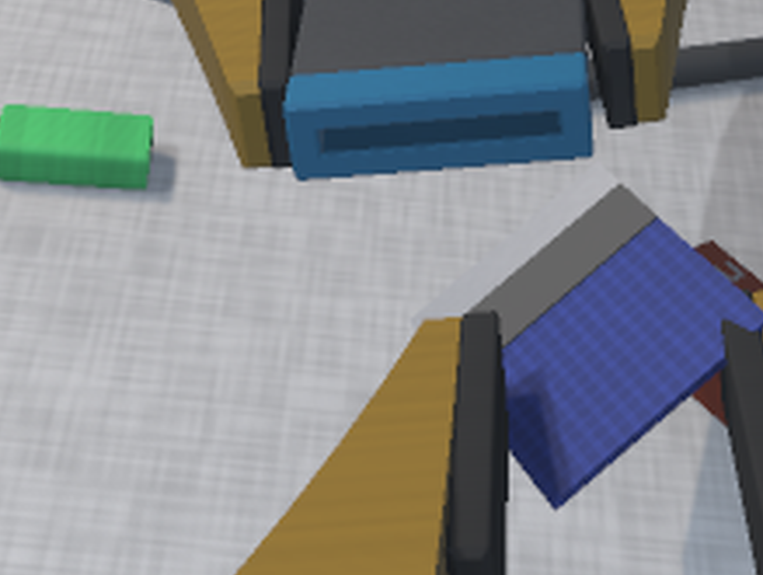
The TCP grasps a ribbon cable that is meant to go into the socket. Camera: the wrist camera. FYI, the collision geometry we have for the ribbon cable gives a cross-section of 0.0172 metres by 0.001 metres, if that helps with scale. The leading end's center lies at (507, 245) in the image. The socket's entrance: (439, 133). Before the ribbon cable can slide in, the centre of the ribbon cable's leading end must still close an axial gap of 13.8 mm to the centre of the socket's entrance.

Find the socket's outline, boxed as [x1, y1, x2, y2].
[317, 112, 560, 154]

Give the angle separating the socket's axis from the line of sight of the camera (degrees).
29

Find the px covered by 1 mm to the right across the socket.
13.3

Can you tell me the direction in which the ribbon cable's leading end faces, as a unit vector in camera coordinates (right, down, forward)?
[-0.37, -0.36, 0.86]

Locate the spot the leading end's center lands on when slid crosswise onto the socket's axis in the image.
(432, 229)

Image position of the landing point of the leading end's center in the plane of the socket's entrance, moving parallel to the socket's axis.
(508, 148)

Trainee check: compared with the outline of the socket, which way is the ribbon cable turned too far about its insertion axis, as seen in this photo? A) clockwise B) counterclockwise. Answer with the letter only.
B

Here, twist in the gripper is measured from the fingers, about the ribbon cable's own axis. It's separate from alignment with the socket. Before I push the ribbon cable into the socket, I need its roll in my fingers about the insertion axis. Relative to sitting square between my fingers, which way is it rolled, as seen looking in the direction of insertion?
Counterclockwise

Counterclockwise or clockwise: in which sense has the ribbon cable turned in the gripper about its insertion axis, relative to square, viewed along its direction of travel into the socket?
Counterclockwise

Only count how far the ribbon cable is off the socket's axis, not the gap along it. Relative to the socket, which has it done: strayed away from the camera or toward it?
away

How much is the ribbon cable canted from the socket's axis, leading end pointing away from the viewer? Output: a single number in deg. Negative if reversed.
8

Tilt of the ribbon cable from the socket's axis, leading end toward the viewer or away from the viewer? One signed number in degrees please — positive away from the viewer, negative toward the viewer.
8

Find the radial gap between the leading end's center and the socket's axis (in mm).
5.3
